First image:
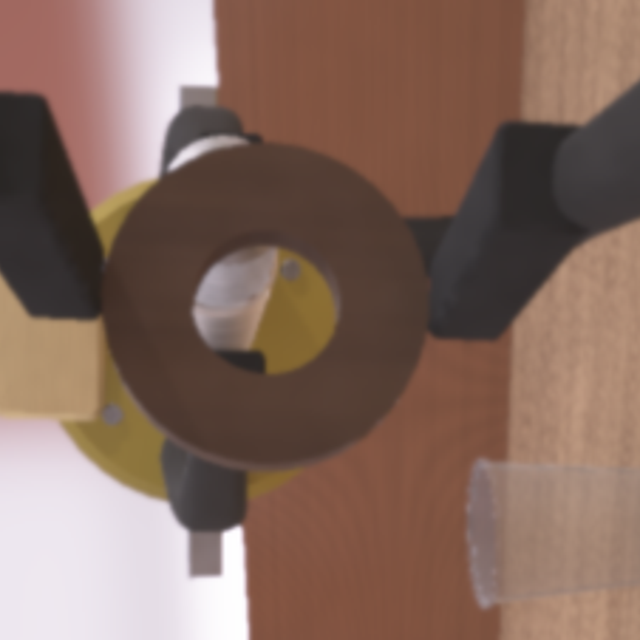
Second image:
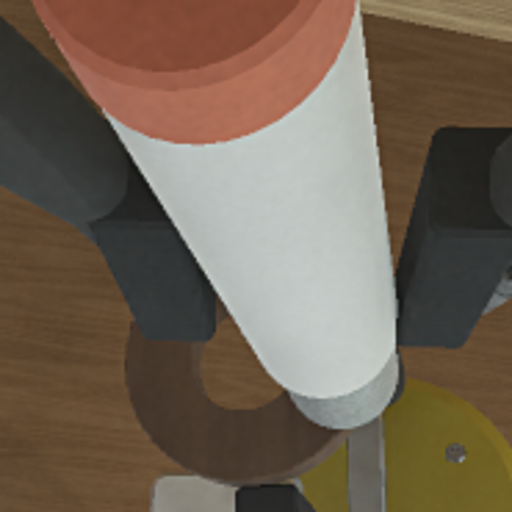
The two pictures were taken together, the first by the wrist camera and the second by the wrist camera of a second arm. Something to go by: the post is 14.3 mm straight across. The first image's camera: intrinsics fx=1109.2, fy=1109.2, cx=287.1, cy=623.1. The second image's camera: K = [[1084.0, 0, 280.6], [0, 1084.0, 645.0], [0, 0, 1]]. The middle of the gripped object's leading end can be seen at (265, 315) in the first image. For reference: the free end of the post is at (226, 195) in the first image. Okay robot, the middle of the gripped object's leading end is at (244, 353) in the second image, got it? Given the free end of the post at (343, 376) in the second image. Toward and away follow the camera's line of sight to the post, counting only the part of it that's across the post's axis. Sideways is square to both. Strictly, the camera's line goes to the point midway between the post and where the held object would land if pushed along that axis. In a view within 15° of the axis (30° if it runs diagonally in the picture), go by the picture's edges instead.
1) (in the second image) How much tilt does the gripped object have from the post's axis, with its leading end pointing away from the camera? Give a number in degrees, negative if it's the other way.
5
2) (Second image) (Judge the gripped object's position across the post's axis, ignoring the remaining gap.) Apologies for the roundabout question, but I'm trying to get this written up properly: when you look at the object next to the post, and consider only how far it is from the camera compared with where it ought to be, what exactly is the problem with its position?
It's too far from the camera
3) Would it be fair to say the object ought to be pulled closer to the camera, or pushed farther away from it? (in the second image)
pulled
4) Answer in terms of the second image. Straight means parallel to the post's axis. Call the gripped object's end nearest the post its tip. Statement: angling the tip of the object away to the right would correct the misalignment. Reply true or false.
true
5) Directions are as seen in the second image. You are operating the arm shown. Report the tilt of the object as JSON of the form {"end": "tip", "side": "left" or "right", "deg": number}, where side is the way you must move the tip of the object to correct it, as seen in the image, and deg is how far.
{"end": "tip", "side": "right", "deg": 4}
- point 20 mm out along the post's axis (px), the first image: (238, 122)
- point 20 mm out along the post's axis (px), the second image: (355, 410)
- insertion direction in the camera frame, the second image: [-0.15, 0.00, -0.99]
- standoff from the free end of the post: 0.23 cm
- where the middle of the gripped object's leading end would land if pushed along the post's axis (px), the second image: (241, 348)
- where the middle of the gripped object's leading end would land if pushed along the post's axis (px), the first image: (263, 320)
